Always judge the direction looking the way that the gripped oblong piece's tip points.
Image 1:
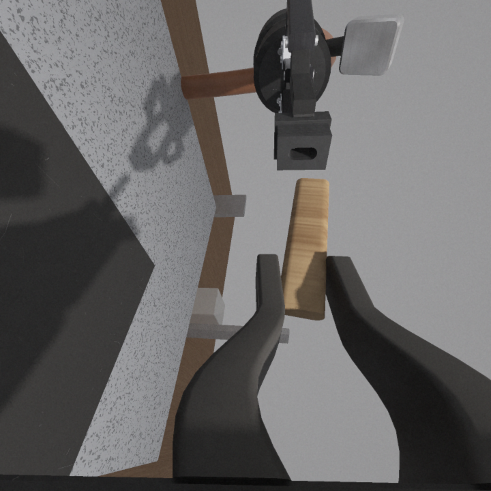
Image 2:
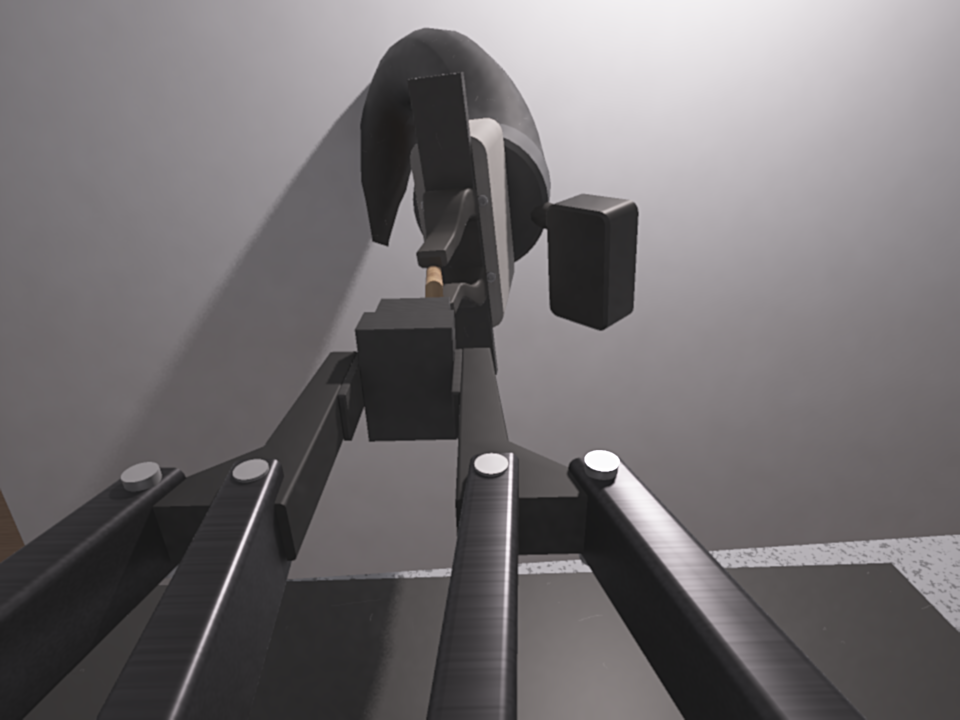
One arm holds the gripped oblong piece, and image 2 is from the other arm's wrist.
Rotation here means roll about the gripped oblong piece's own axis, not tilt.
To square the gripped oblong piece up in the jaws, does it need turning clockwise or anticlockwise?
Clockwise
